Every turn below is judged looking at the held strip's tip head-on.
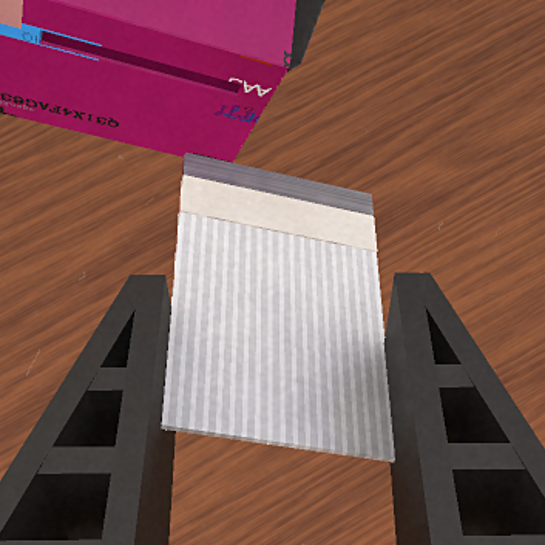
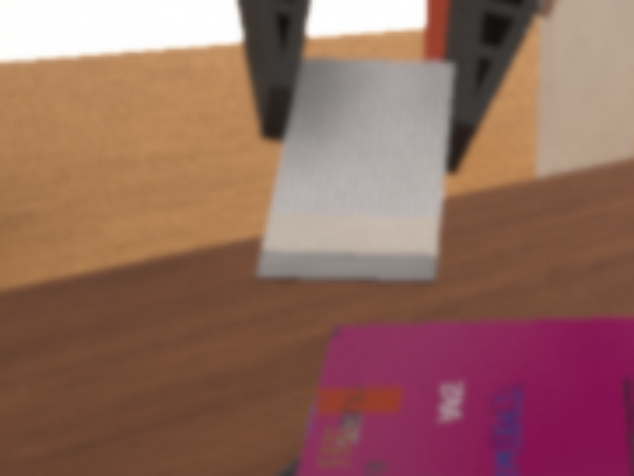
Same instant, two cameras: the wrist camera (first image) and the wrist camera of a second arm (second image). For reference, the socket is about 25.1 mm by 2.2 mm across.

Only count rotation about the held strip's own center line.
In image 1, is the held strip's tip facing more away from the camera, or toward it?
Away
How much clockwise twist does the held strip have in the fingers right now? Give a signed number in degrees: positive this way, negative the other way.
-16
